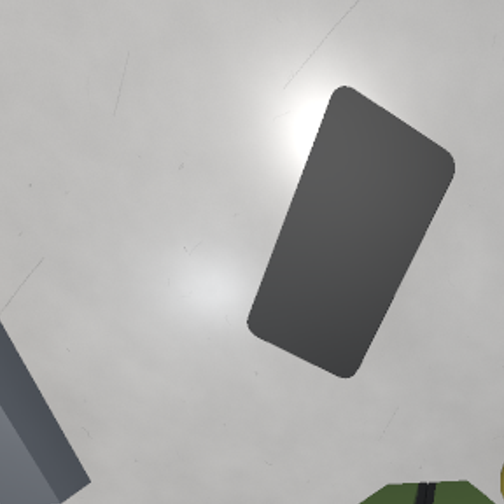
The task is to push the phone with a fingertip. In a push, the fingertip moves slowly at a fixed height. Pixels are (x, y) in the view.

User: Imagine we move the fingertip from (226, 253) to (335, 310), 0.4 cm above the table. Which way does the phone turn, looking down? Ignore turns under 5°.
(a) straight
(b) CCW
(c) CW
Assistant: b

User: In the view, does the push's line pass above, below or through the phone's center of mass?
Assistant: Below it

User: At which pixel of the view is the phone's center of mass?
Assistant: (347, 249)

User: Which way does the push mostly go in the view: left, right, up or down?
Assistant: right
